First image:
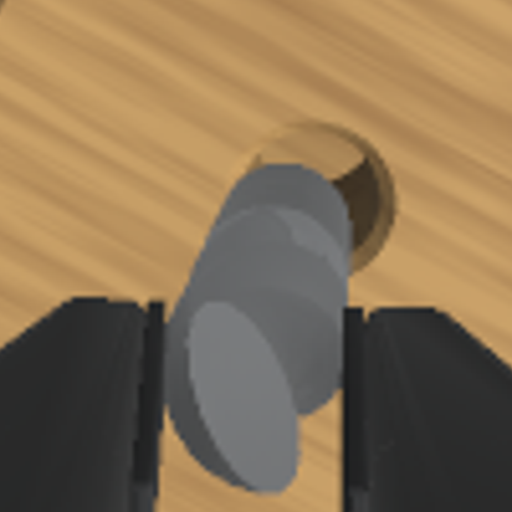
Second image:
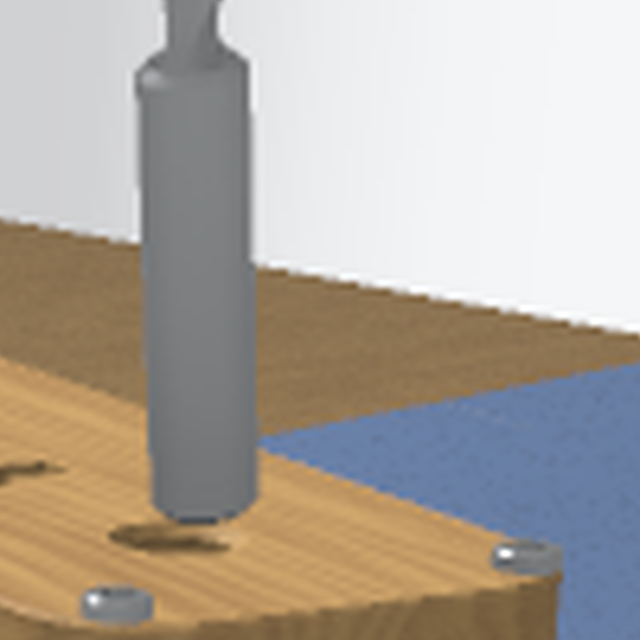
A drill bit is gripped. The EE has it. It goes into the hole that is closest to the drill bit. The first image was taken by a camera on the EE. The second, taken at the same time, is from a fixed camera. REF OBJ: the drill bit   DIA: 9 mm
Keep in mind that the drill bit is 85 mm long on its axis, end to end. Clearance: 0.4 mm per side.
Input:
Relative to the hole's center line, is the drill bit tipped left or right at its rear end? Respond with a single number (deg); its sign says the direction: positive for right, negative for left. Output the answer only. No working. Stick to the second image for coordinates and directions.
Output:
-5.2
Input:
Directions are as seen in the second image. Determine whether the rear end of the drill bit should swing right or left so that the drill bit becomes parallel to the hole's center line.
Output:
Right
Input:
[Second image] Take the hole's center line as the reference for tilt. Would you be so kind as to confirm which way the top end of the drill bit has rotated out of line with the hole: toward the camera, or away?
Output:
Toward
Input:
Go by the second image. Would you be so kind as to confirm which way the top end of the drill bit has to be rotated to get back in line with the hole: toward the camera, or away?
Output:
Away
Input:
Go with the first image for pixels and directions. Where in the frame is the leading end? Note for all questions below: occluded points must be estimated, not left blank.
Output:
[284, 227]
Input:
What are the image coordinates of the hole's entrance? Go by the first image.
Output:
[310, 203]
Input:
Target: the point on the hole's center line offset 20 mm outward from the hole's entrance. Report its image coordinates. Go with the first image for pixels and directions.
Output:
[308, 296]
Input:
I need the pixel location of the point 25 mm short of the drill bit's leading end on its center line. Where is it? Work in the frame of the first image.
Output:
[275, 263]
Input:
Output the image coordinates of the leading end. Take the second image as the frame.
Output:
[204, 507]
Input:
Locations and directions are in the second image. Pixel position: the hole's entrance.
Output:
[179, 538]
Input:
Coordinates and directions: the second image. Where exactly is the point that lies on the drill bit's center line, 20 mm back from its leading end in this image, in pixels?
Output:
[198, 279]
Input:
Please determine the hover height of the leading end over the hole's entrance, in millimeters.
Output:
3
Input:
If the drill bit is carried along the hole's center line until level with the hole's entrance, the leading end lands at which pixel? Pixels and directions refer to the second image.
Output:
[202, 539]
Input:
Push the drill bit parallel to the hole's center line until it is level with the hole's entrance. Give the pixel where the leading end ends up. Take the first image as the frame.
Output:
[284, 215]
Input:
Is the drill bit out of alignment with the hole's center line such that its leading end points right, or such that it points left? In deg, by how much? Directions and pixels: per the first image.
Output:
0.8° right
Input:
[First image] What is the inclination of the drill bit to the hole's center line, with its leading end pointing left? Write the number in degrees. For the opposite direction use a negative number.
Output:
-0.8
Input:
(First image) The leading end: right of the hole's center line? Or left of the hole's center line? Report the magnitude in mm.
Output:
2 mm left
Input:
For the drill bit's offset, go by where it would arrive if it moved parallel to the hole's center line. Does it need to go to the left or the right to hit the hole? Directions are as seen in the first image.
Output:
right
